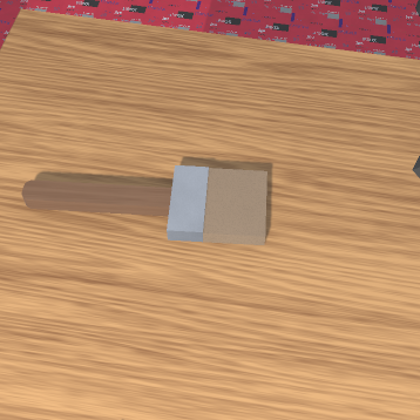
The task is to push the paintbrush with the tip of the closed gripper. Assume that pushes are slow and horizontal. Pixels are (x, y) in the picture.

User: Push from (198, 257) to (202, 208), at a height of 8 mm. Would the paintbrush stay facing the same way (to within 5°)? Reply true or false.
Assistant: false
